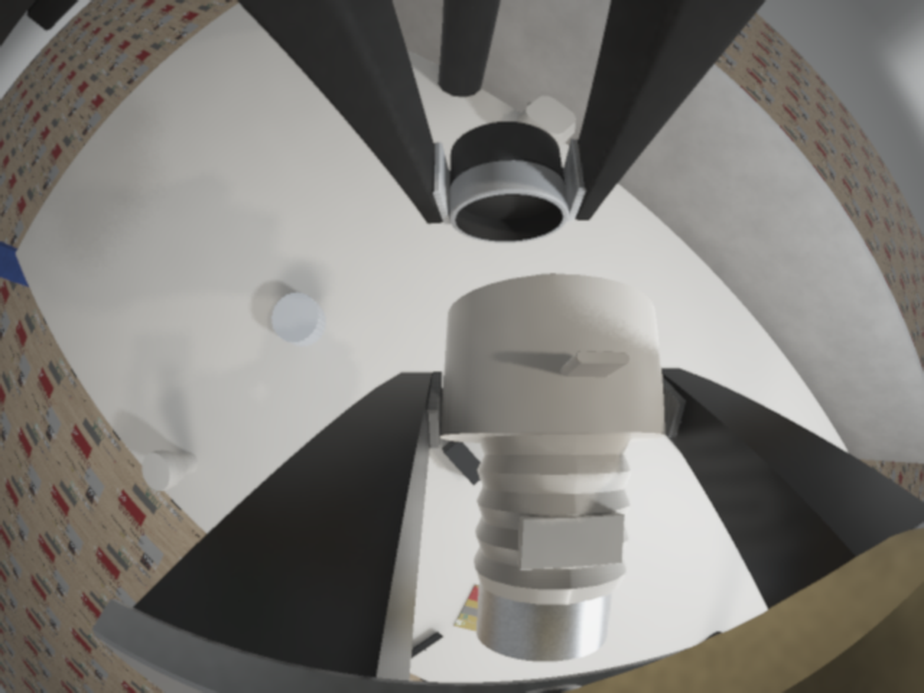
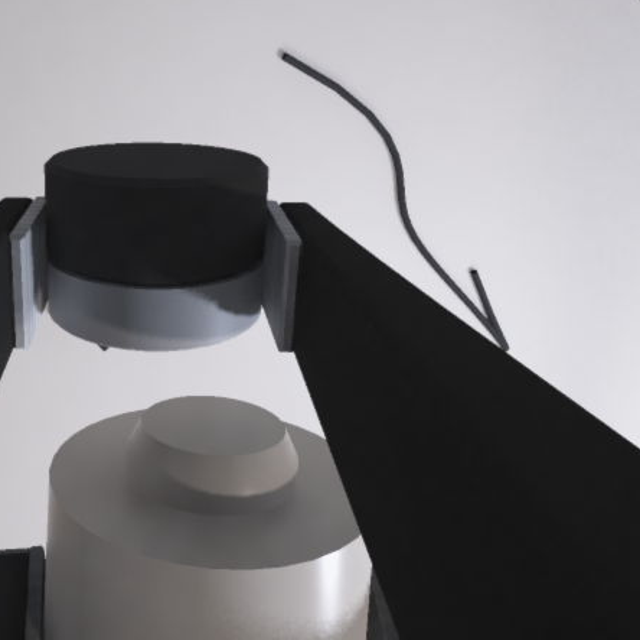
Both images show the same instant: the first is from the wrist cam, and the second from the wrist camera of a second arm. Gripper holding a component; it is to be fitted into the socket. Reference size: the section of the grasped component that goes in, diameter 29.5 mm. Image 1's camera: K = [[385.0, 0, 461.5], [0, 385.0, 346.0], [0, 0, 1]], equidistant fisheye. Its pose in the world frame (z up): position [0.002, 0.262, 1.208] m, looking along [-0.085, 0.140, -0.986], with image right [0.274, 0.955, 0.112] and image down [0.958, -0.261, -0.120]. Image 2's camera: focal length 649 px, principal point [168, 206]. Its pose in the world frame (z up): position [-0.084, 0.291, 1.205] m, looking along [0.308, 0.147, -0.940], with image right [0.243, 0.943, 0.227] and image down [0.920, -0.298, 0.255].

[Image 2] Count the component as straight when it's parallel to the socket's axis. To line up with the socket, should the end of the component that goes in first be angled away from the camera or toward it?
toward
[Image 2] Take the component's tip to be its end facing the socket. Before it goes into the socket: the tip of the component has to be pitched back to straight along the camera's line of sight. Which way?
Toward the lens
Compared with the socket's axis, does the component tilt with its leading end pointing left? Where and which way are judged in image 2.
no
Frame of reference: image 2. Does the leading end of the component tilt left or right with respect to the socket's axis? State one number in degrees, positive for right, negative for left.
+2
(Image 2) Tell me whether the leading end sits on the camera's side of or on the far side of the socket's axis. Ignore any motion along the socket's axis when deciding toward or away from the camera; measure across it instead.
far side
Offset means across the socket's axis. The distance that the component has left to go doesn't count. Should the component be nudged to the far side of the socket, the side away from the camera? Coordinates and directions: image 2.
No
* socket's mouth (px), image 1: [509, 220]
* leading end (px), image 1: [550, 294]
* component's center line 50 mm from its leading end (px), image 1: [551, 484]
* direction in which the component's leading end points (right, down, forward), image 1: [0.04, -0.96, 0.29]
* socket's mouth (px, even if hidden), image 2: [155, 304]
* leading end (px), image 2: [213, 422]
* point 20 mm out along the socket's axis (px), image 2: [153, 415]
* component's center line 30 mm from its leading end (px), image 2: [203, 588]
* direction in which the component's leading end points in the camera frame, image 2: [0.05, -1.00, -0.08]
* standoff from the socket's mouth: 21.9 mm
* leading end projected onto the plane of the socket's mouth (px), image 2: [217, 302]
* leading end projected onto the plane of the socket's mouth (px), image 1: [544, 221]
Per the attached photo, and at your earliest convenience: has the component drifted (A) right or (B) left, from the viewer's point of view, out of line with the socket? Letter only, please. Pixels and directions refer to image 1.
A
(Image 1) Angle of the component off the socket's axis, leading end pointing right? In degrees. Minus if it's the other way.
+1
